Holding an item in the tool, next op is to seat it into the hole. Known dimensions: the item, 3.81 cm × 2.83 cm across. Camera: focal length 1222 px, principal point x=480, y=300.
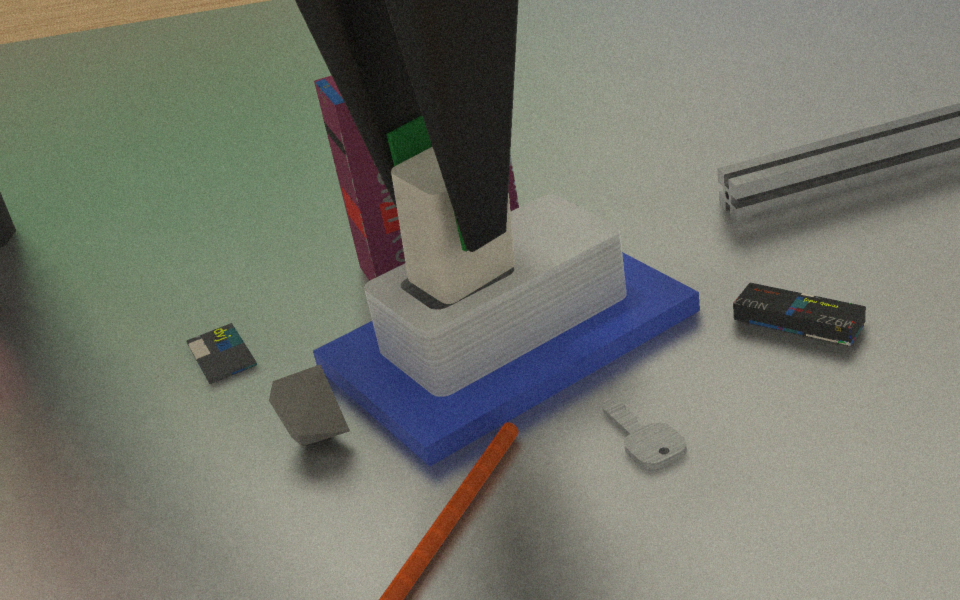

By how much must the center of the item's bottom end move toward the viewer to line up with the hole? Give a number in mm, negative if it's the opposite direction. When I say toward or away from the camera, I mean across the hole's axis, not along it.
1.4
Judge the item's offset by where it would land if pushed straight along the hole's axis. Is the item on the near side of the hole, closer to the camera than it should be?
No
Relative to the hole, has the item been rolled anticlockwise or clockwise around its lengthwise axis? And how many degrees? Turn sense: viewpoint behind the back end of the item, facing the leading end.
anticlockwise, 6°
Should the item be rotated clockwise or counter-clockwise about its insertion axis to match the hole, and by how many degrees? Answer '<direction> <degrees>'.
clockwise 6
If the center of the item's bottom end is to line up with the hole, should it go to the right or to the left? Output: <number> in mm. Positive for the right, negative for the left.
-2.3
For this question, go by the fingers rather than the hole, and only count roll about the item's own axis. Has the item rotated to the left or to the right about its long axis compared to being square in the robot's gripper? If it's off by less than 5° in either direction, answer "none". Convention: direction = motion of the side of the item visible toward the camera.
none
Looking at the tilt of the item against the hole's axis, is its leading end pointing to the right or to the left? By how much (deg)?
left, 3°
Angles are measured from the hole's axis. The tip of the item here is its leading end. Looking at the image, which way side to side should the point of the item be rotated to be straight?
Right
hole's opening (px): x=457, y=277
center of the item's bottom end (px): x=461, y=270
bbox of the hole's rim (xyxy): [395, 243, 519, 313]
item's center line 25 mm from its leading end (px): x=455, y=220
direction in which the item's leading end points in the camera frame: [0.09, 0.78, 0.61]
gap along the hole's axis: 1.8 mm
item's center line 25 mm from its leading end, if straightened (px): x=451, y=217
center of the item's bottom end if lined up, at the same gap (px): x=456, y=273
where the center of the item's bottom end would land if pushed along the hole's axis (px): x=462, y=274
